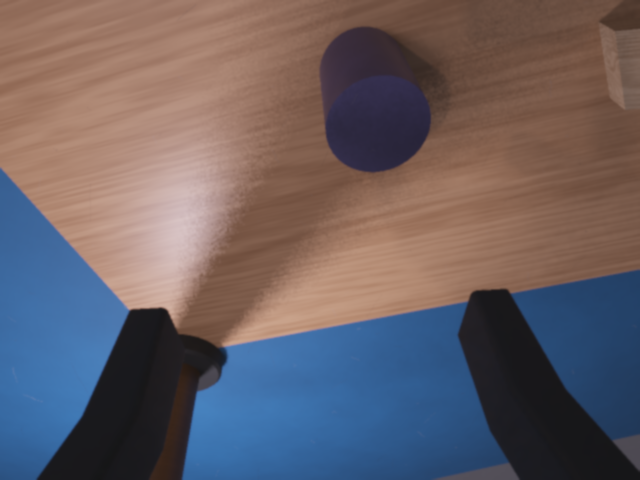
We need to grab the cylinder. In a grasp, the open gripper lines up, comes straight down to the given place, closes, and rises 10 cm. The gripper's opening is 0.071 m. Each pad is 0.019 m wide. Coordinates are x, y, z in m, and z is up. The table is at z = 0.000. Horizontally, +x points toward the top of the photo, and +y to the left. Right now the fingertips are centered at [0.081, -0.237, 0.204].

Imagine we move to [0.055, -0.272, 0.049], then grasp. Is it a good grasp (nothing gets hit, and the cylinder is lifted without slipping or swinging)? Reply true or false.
true

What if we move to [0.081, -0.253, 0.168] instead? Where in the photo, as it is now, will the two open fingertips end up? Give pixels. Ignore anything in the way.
[254, 233] and [482, 221]

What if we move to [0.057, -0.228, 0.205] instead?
[162, 386] and [413, 372]

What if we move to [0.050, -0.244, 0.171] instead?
[235, 306] and [435, 295]

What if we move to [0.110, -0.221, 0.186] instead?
[92, 196] and [399, 180]

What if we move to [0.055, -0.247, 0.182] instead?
[241, 323] and [457, 311]

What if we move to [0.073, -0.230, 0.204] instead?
[158, 350] and [431, 335]

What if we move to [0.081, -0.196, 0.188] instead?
[35, 287] and [296, 273]
